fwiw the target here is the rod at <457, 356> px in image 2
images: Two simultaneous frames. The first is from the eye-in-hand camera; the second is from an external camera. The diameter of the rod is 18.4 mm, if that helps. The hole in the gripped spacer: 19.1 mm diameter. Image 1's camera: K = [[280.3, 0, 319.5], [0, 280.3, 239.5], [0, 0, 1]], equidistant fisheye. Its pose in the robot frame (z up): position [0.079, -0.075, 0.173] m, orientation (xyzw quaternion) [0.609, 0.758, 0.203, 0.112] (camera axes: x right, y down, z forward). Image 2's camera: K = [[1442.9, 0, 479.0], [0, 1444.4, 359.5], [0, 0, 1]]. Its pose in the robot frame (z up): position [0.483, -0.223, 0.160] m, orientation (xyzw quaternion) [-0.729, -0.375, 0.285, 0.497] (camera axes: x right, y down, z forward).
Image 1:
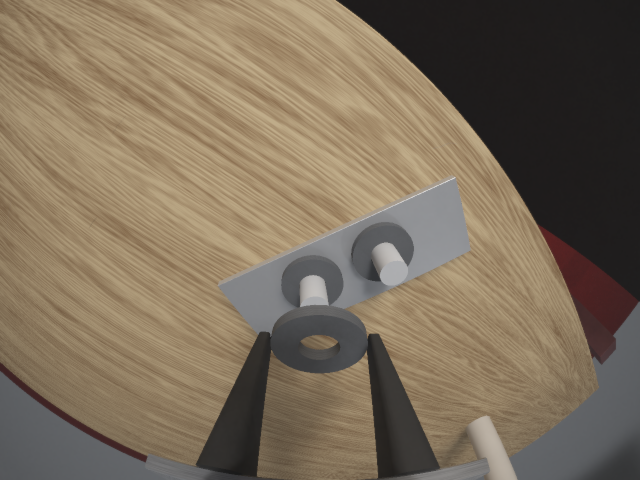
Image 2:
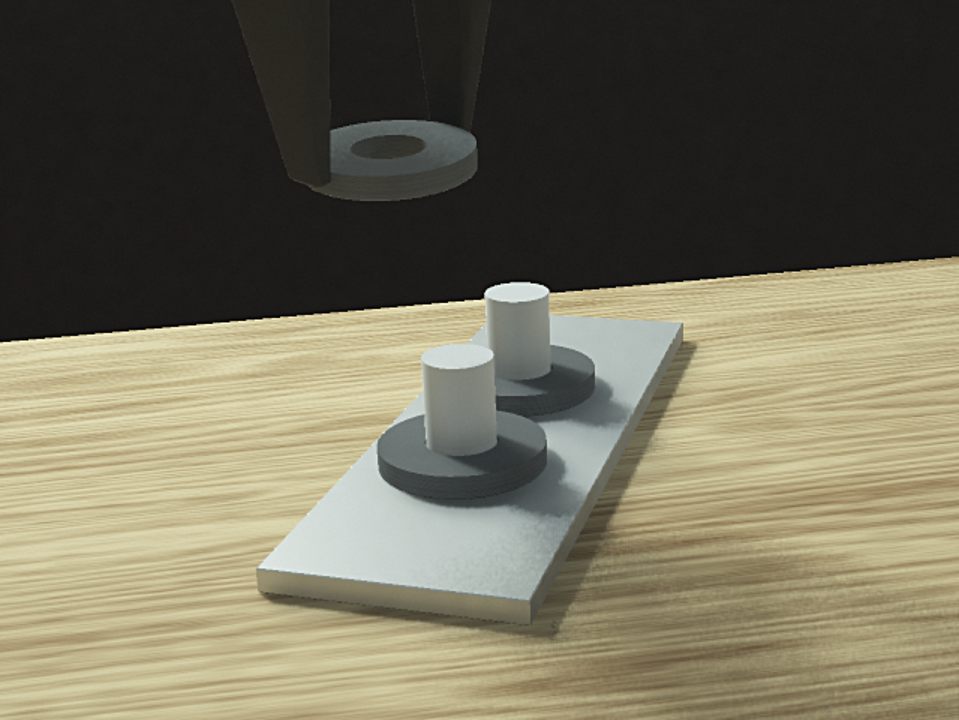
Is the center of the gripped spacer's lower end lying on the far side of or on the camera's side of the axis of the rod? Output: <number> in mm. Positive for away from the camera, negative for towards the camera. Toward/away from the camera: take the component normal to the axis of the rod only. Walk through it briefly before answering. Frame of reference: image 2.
Image 2: leading end at (390, 170), rod at (457, 356)
Image 1: leading end at (319, 337), rod at (314, 307)
Let g be the gap along the axis, d the offset away from image 2's camera, and s the offset to the right in image 2
s ≈ -14.2 mm
In image 2 it looks 47.4 mm out along the axis: 0.94 g + 0.34 d + 0.01 s = 47.4
In image 1 it looks 14.3 mm out along the axis: 0.65 g - 0.51 d + 0.56 s = 14.3
Solving: g = 45.4 mm, d = 14.3 mm
Final answer: +14.3

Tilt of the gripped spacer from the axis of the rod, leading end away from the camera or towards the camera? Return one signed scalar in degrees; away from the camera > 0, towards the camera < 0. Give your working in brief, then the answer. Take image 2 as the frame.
If it were straight, the gripped spacer would be seen about 78° from end-on
It's seen about 71° from end-on
Its back end leans 78 - 71 = 7° towards the camera, so its leading end points away from the camera
Final answer: +7

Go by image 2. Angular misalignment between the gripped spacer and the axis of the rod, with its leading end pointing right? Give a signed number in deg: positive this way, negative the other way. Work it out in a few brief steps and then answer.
Leading end at (390, 170)
10 mm back along its center line: (387, 132)
If it were straight, that would be at (387, 131)
The difference has a component of 0.2 px left
At about 4.02 px/mm, that's 0.2 / 4.02 = 0.0 mm
Its back end leans asin(0.0 / 10) = 0° that way
Final answer: 0
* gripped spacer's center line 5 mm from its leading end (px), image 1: (319, 345)
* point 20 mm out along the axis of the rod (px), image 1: (316, 329)
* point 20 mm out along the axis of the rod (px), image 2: (453, 280)
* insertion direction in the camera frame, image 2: [0.04, 0.94, 0.34]
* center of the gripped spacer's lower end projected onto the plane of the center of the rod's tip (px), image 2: (401, 341)
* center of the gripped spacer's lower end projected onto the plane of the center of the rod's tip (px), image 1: (313, 282)

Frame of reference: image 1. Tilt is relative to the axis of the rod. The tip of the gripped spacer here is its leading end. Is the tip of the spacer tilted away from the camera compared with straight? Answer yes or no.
no
